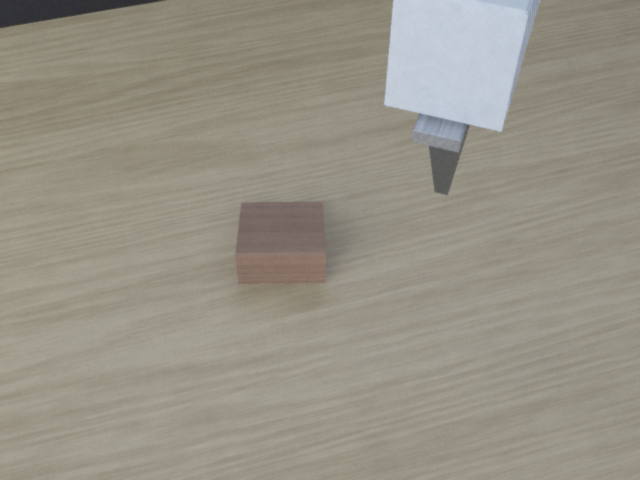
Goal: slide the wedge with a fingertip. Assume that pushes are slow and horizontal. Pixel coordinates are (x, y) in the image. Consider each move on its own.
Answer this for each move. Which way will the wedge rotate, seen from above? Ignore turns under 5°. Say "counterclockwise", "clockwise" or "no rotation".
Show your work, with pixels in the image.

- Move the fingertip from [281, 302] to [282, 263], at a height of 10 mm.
Center of mass: [281, 243]
The line of the push goes through the center of mass.
That leaves almost no lever to turn it.
Answer: no rotation

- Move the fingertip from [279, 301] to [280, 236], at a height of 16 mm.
Center of mass: [281, 243]
The line of the push goes through the center of mass.
That leaves almost no lever to turn it.
Answer: no rotation
